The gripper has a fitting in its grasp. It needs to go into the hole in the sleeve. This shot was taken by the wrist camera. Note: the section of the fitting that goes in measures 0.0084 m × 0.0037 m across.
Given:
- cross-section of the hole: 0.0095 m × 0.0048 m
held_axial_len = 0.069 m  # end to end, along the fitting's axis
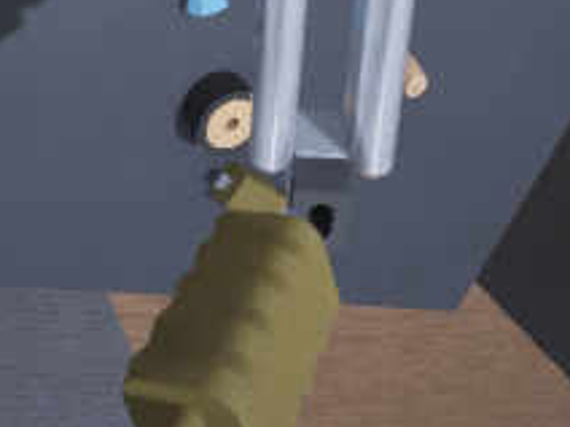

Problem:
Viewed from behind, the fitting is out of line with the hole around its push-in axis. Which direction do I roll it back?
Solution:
Clockwise

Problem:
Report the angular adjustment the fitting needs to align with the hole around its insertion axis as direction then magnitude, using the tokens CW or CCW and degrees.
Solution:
CW 20.5

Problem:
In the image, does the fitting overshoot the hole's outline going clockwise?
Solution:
No.

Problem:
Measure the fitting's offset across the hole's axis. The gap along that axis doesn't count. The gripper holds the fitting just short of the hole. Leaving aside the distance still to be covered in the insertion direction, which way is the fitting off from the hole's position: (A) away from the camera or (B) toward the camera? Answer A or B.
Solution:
B

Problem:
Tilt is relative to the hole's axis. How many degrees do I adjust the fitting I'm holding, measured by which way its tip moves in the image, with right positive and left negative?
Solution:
-21.1°

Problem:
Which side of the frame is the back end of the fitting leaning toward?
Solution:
Left

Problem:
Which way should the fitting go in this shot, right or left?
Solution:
It should go right.

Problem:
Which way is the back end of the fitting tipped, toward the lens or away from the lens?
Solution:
Toward the lens
